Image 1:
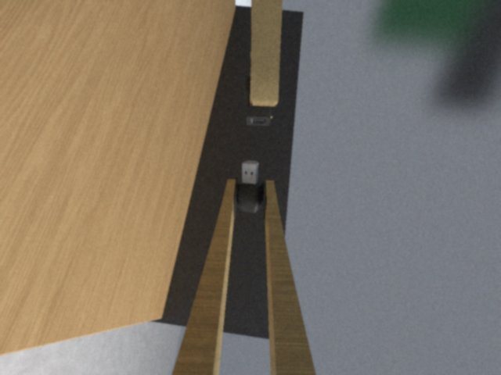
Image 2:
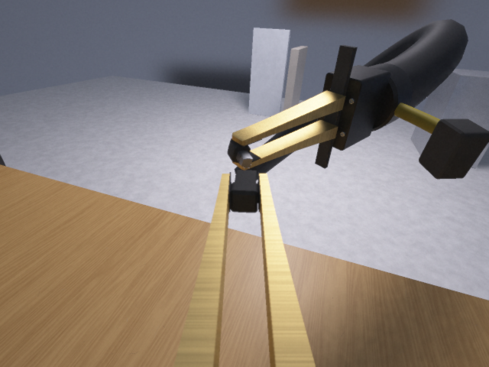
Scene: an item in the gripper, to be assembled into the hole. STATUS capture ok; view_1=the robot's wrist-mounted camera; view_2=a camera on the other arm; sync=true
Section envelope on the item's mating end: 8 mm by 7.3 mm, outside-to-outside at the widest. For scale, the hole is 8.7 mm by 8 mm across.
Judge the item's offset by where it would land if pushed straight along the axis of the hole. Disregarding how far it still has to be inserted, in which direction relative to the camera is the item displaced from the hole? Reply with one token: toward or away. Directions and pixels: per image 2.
away

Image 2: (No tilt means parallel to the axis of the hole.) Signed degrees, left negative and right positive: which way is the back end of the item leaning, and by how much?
-24.1°

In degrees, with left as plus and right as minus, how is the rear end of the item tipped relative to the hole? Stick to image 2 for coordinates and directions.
+24.1°
